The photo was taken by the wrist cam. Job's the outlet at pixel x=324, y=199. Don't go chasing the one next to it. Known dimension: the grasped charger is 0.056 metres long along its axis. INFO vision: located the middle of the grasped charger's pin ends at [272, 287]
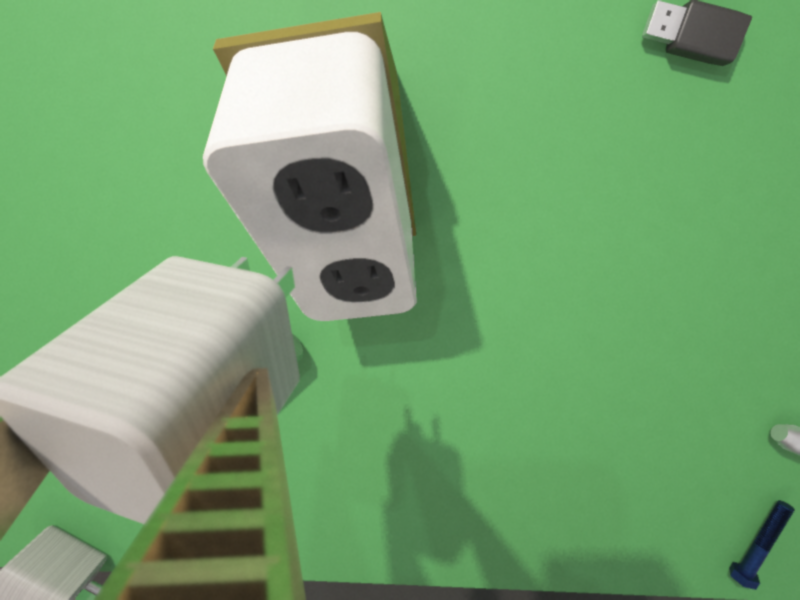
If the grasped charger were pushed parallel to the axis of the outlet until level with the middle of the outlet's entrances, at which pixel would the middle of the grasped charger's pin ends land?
[281, 223]
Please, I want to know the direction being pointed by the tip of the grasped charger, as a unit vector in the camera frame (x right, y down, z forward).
[0.28, -0.58, 0.76]
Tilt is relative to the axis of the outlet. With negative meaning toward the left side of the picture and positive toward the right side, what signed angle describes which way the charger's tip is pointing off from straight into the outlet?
+23.9°
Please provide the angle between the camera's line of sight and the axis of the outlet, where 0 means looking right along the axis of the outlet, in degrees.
45.2
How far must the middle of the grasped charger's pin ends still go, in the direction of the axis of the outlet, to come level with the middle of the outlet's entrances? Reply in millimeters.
23 mm
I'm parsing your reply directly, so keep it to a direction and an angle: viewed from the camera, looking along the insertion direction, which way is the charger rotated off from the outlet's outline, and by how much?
clockwise 6.9°
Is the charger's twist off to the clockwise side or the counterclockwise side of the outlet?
clockwise
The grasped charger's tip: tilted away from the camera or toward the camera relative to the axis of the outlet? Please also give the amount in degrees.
15.6° away
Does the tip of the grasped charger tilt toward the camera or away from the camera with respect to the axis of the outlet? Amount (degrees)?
15.6° away
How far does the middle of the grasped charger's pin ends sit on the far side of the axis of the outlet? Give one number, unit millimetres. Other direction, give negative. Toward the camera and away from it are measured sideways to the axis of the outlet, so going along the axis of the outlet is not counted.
+12
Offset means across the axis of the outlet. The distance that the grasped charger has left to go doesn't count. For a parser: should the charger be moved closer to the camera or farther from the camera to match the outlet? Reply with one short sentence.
It should be moved closer to the camera.
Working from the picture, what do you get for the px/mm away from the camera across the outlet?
2.6
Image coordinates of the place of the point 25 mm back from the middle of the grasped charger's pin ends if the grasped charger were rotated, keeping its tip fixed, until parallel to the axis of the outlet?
[260, 375]
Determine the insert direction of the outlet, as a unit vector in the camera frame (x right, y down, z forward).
[-0.05, -0.85, 0.52]
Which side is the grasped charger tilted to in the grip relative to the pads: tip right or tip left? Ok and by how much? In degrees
18.0° right
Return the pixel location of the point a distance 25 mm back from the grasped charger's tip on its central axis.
[214, 350]
